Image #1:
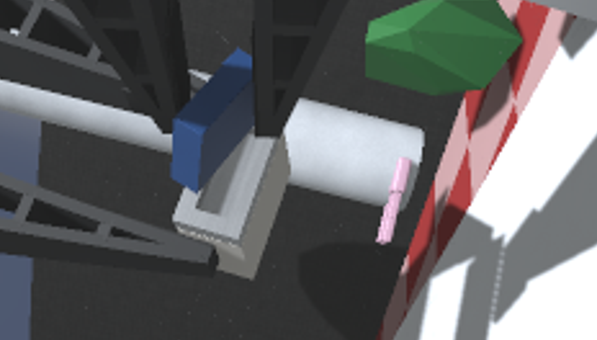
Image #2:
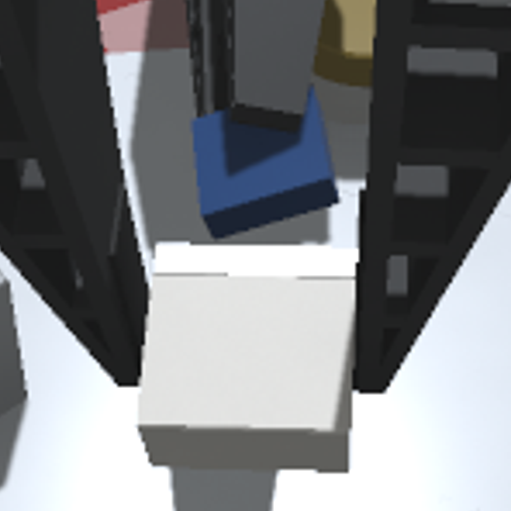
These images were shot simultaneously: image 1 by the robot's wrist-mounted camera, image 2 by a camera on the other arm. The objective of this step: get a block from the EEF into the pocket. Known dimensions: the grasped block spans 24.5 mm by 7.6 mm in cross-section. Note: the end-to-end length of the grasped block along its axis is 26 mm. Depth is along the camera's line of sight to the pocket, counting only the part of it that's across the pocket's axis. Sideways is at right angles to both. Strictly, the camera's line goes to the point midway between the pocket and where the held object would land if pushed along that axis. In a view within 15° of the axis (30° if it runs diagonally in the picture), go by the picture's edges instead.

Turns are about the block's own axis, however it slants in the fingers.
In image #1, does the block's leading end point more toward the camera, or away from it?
away
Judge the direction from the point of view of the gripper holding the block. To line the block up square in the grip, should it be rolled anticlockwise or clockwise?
anticlockwise
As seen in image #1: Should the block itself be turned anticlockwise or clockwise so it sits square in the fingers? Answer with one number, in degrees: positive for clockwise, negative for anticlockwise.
-30
